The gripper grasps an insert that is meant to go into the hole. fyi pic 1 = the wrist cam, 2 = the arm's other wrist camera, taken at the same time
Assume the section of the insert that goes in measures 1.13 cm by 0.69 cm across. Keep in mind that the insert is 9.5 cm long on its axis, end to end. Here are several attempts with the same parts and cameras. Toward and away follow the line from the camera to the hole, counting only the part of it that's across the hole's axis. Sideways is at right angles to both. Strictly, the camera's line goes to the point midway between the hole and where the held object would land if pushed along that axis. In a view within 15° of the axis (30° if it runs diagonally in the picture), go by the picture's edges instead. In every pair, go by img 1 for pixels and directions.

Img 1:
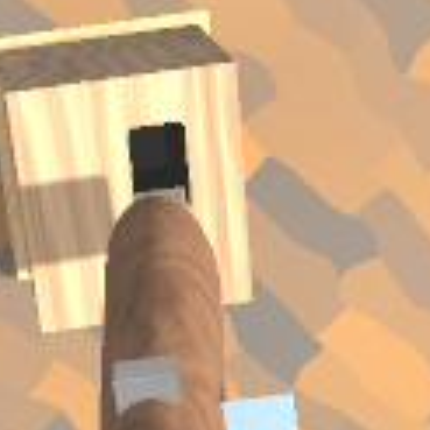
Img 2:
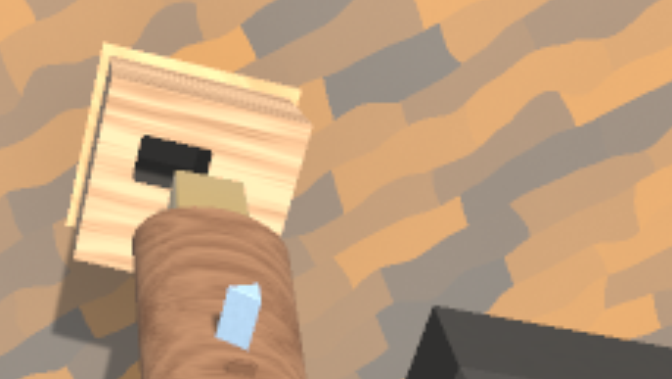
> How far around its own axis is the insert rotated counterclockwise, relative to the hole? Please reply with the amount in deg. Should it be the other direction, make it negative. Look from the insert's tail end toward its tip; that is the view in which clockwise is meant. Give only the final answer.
2
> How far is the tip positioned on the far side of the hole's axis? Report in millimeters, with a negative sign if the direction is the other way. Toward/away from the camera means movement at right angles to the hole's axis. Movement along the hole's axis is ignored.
4.4

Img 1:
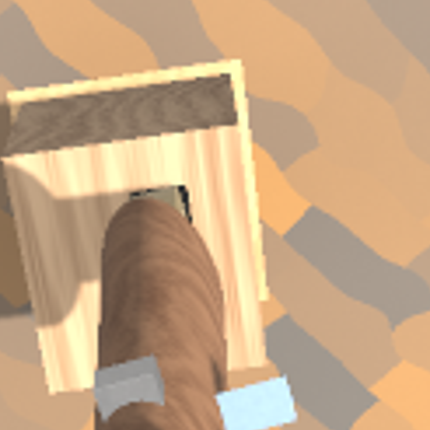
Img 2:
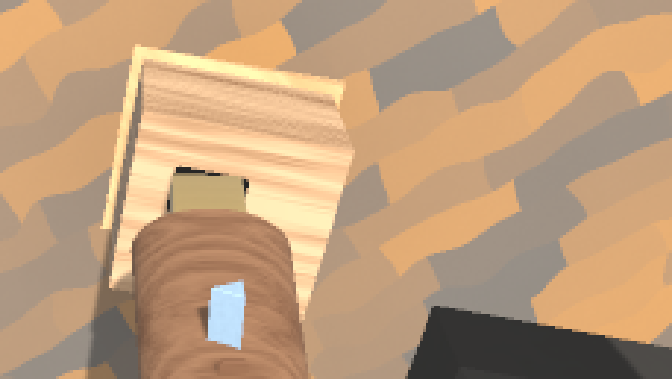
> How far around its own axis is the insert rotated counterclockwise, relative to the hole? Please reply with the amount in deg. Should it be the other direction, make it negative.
9
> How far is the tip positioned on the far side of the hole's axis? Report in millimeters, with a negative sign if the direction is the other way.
-0.5
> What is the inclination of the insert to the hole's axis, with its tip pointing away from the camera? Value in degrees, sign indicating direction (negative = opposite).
0
